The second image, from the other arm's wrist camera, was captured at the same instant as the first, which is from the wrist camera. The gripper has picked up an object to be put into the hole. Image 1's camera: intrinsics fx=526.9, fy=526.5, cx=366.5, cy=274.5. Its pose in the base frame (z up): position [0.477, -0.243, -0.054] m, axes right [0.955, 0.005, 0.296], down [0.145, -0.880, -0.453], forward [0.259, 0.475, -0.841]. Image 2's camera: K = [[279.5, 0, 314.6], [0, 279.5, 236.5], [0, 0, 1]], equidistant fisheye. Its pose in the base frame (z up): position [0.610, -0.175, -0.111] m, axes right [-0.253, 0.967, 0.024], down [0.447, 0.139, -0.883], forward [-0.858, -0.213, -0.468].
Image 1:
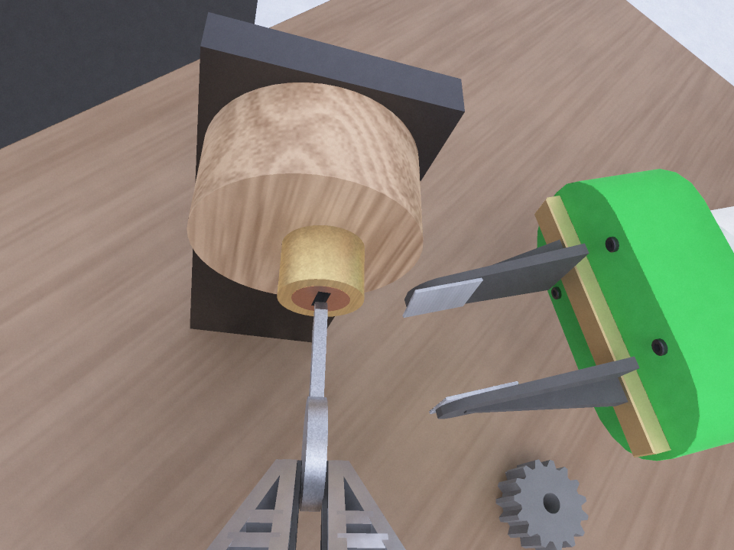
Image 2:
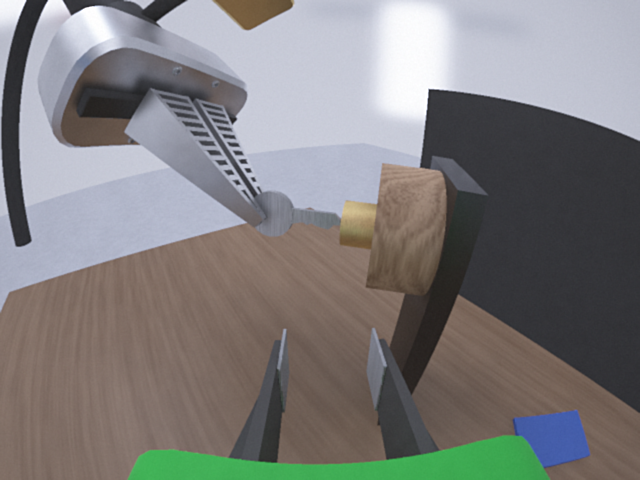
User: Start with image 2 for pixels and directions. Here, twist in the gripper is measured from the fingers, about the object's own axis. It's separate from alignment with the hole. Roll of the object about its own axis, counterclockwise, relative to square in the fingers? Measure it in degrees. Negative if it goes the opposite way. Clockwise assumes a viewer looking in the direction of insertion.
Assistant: -3
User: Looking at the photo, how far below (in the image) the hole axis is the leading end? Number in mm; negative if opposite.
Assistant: 0.0
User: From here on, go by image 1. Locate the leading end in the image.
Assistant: (320, 304)
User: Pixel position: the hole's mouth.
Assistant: (320, 299)
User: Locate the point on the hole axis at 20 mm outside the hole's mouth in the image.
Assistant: (316, 383)
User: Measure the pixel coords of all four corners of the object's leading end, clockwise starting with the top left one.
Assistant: (315, 301), (327, 302), (326, 306), (314, 305)
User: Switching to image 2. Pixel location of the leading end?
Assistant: (340, 222)
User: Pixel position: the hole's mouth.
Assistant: (343, 222)
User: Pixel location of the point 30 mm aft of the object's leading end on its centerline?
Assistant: (277, 214)
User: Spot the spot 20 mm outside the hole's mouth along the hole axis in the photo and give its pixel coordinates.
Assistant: (300, 217)
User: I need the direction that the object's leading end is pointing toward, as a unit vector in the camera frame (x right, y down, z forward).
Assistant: [0.97, 0.14, -0.21]
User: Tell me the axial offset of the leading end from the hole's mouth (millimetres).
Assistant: 1.2 mm
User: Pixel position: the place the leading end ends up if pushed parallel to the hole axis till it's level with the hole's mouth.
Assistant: (343, 222)
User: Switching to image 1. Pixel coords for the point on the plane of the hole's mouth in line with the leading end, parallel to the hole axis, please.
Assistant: (321, 299)
